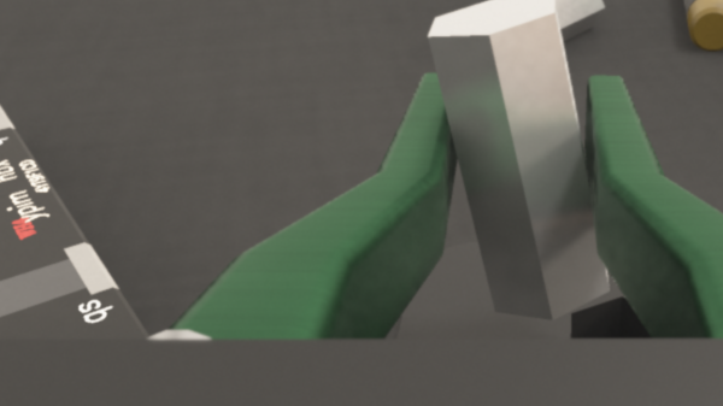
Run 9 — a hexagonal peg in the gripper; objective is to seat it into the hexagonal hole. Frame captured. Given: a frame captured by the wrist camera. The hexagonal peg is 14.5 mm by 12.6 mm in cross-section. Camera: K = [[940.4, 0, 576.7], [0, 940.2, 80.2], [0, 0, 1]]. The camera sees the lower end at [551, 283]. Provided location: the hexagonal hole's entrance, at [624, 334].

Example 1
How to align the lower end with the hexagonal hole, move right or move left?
right
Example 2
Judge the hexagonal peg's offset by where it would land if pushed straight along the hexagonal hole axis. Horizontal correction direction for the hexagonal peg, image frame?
right
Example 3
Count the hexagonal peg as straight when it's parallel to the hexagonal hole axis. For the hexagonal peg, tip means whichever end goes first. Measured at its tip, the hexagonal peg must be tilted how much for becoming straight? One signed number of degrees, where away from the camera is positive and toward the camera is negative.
+4°
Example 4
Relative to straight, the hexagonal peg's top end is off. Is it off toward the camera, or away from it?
away
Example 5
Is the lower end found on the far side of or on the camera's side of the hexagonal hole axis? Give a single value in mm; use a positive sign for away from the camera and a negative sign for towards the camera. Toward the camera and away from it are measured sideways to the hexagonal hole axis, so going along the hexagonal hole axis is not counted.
-4.2
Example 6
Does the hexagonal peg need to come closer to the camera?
No.
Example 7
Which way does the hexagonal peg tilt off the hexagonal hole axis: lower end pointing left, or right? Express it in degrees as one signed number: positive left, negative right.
-13
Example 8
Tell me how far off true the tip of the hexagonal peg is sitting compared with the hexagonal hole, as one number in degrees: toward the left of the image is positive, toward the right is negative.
-13°
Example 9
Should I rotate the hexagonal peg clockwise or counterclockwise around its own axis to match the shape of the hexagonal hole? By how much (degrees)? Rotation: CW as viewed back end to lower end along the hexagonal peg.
2° clockwise
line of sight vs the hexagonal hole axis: 51°
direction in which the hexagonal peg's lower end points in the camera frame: [0.18, 0.93, 0.32]
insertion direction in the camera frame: [-0.04, 0.92, 0.40]
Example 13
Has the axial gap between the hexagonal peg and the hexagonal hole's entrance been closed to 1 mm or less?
no
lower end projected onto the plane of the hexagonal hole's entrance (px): [549, 353]
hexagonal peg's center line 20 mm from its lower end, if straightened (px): [556, 122]
